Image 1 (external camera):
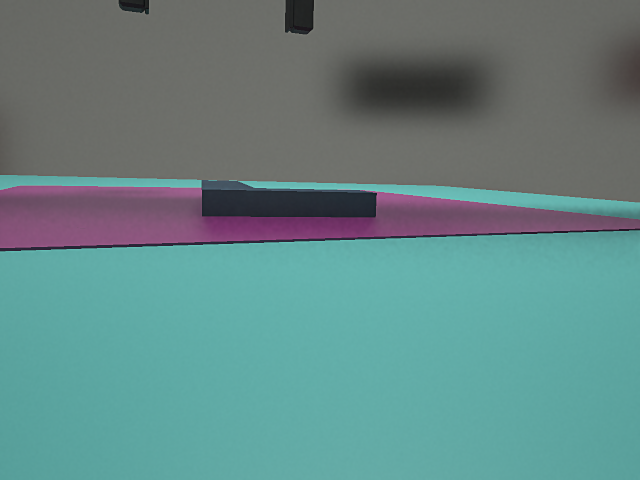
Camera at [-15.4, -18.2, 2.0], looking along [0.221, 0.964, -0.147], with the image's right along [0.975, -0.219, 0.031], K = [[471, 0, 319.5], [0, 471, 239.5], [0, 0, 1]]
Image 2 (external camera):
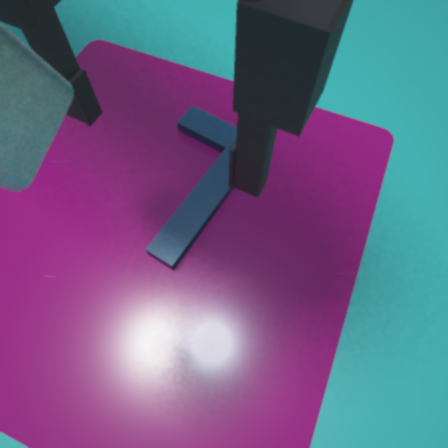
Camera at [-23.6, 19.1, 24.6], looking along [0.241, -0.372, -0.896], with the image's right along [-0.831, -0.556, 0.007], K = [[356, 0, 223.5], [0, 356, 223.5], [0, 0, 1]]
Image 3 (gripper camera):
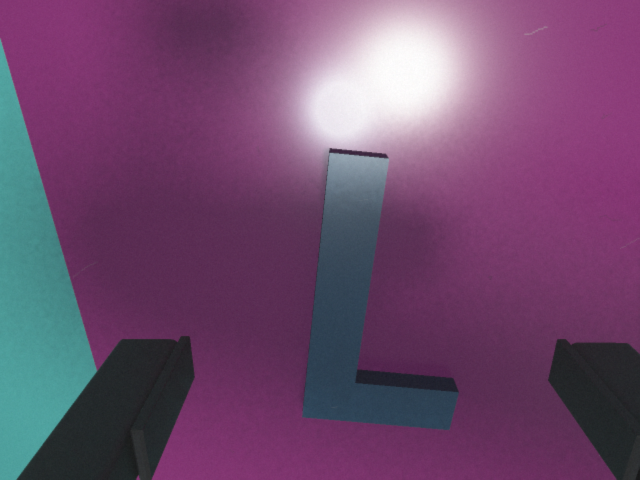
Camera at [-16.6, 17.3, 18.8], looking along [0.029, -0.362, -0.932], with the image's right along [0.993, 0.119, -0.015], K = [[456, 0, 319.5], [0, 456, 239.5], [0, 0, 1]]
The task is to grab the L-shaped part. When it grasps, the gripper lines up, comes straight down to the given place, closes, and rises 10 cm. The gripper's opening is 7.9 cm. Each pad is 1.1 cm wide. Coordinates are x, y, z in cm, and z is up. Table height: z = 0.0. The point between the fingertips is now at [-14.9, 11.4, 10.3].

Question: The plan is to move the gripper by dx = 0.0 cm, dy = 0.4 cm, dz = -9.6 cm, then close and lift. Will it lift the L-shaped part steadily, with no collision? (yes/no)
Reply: yes

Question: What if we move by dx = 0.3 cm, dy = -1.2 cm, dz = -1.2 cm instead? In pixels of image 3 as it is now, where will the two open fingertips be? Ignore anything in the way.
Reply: [215, 370] and [526, 373]

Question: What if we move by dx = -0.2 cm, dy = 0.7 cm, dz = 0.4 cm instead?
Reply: [177, 336] and [559, 339]
